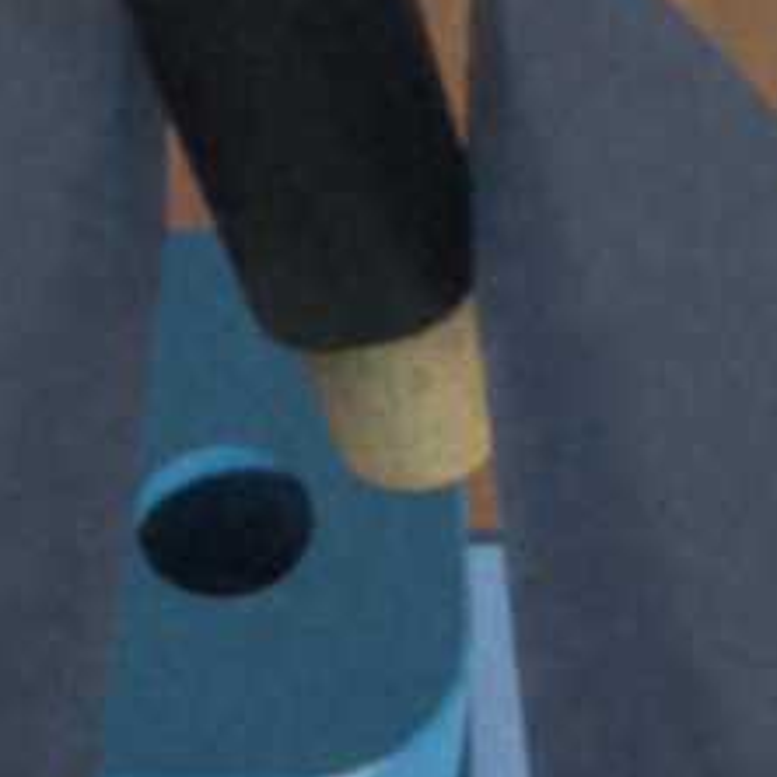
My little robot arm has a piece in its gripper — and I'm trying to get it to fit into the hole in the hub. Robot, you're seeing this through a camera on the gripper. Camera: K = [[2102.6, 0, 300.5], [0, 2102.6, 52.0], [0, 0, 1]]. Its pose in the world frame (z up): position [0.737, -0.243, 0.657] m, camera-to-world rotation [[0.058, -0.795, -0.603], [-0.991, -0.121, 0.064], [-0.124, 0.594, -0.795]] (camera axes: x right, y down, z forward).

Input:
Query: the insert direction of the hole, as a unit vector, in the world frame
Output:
[-0.99, -0.05, -0.11]
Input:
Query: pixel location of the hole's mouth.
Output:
(224,520)
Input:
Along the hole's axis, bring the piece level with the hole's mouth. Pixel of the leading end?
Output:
(412,574)
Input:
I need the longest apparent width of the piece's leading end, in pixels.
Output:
178 px
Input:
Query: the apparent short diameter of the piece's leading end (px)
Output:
141 px
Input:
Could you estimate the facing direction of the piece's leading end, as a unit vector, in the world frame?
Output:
[-0.95, -0.29, -0.13]
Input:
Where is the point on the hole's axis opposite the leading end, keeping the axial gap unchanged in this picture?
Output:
(217,358)
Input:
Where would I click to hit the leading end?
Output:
(422,414)
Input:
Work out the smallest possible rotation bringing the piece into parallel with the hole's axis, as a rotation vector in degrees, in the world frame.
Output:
[2, 1, -14]
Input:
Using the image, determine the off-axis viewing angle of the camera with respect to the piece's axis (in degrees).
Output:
39°
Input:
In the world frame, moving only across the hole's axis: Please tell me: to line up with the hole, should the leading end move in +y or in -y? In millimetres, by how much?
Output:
+y, 9.4 mm
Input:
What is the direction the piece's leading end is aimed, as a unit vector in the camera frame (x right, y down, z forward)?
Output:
[0.25, 0.71, 0.65]
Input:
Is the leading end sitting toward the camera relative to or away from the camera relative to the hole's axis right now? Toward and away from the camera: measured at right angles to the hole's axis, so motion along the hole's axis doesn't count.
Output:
Toward
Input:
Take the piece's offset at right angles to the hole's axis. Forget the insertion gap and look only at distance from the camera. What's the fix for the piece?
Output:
Move it away from the camera.
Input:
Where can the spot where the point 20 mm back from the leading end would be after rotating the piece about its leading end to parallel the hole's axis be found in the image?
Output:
(441,87)
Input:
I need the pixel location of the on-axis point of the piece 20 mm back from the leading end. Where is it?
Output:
(310,95)
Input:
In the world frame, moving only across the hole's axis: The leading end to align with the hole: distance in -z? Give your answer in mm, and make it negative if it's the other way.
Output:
1.9
